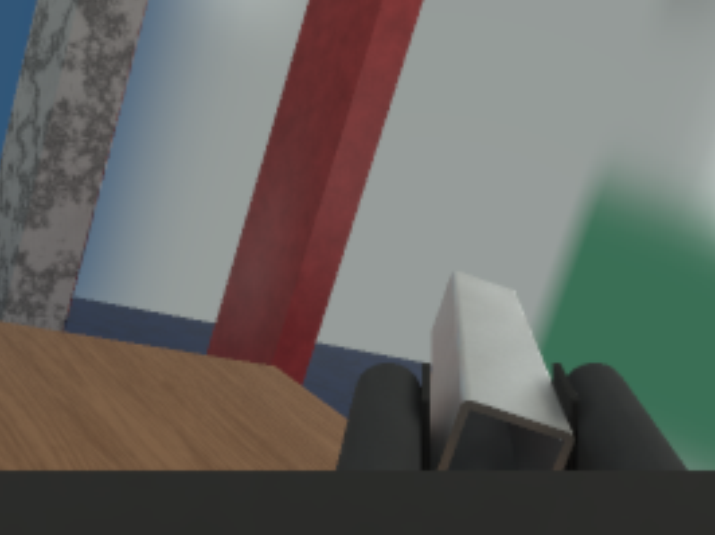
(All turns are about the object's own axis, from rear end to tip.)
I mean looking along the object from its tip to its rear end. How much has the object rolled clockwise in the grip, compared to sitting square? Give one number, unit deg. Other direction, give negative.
-19
